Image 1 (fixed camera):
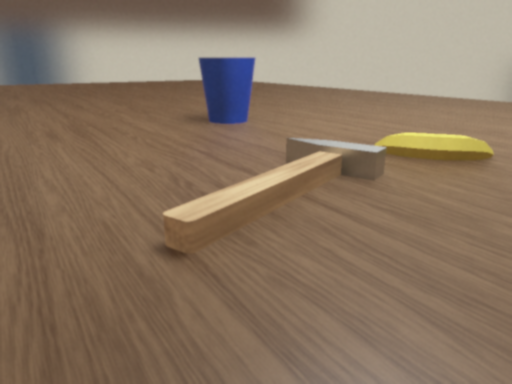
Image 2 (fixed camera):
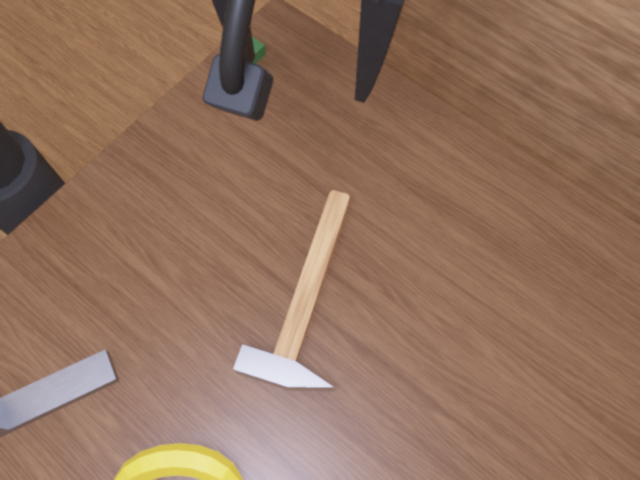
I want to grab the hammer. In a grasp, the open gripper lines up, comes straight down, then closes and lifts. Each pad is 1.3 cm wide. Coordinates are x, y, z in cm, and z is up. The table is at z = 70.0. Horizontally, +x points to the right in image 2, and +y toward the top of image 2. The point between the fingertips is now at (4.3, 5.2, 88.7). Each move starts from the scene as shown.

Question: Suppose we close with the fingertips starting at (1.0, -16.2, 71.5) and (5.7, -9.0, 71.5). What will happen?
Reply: It's held firmly, and lifts cleanly.

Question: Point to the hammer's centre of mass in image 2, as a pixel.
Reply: (281, 359)

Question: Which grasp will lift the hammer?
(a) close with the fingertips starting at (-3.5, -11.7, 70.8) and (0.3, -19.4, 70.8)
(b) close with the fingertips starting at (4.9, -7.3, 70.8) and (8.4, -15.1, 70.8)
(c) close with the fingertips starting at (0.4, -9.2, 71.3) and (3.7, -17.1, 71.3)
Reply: (c)

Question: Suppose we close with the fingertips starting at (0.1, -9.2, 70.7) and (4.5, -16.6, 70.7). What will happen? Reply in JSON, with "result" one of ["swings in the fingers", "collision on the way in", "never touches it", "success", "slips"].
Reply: {"result": "success"}

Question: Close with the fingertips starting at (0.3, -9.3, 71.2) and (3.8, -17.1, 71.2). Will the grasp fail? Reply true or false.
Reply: false

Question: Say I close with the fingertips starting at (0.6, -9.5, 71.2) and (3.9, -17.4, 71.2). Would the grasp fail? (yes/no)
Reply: no
